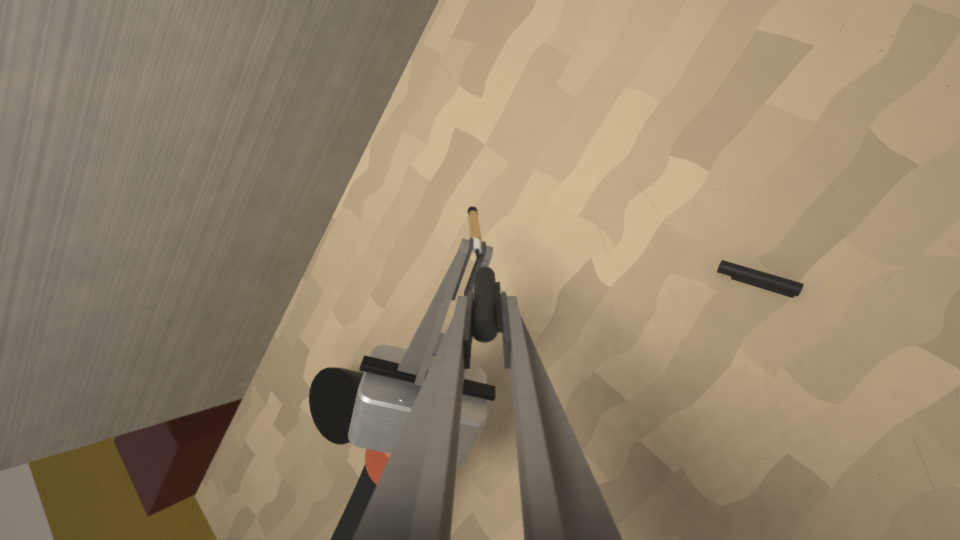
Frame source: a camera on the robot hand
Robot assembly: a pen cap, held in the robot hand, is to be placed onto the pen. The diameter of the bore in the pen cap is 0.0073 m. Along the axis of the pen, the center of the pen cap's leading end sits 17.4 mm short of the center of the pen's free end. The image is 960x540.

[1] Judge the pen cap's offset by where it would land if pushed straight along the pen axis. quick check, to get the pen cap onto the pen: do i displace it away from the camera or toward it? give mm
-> toward the camera, 4 mm
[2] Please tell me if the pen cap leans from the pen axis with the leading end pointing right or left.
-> Right
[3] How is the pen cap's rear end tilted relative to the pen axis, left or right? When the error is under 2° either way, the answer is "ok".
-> Left
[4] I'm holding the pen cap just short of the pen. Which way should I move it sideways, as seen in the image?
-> Left.
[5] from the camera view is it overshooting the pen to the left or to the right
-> to the right
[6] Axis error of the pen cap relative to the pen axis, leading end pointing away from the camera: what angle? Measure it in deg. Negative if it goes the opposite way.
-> +3
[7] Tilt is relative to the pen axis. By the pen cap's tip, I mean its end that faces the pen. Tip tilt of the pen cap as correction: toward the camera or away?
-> As correction, the tip should be tilted 3° toward the camera.
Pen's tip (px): x=477, y=256
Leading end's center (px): x=485, y=275
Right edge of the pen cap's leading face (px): x=495, y=274
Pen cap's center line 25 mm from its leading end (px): x=484, y=296
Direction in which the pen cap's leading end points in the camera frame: [0.02, -0.39, 0.92]
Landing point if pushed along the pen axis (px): x=483, y=262
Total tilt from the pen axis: 5°
